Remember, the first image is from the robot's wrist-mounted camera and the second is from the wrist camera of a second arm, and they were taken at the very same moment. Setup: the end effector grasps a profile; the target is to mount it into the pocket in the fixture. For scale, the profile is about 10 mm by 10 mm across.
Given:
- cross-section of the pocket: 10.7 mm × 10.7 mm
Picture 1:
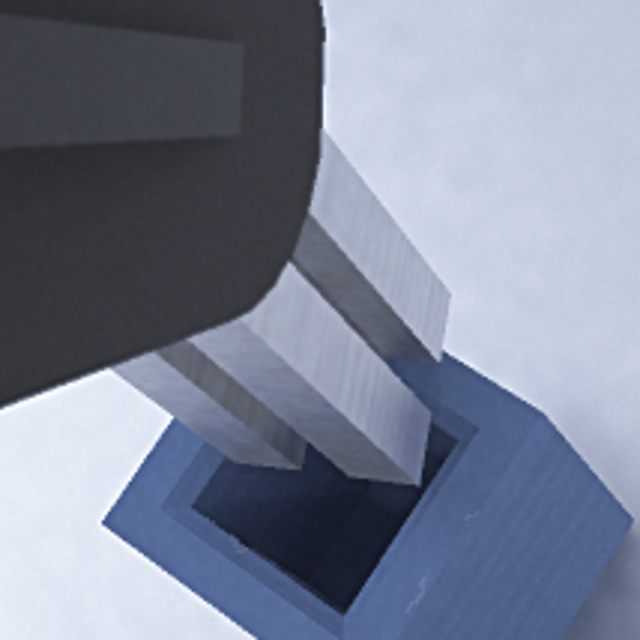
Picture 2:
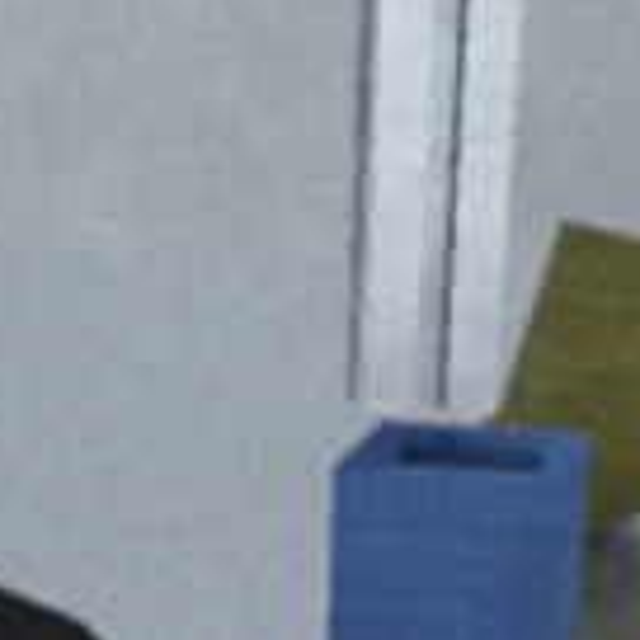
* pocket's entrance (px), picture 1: [317, 469]
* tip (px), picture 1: [343, 377]
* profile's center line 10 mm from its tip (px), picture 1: [285, 321]
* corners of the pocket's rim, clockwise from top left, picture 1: [297, 334], [454, 434], [337, 612], [183, 502]
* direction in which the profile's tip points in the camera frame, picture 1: [0.28, 0.43, 0.86]
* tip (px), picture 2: [413, 401]
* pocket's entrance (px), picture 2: [467, 449]
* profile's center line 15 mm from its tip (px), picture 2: [423, 203]
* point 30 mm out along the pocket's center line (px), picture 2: [491, 39]
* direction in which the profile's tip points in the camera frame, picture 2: [-0.01, 0.94, 0.34]
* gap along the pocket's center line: 3.5 mm
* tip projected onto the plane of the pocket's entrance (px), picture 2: [411, 445]
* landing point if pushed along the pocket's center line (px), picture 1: [363, 397]

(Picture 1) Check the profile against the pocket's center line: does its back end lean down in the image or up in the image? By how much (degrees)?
1.4° down

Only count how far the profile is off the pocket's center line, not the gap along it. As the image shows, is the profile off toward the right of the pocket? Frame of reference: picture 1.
Yes

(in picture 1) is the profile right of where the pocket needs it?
yes

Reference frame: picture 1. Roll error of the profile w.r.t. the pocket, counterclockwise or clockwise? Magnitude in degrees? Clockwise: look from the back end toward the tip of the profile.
25.0° counterclockwise

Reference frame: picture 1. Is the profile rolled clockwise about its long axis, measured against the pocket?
no

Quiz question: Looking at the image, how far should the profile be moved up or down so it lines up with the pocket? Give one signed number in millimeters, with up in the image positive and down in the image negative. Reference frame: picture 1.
-3.6 mm

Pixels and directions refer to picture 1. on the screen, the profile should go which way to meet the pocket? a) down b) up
a

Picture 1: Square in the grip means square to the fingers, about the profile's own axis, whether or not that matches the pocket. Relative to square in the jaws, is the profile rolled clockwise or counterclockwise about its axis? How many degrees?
0.1° clockwise

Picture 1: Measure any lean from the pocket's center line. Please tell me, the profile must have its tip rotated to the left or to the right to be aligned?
To the right.

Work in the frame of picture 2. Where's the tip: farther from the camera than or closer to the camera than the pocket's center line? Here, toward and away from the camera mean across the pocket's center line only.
farther

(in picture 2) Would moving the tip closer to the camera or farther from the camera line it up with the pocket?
closer
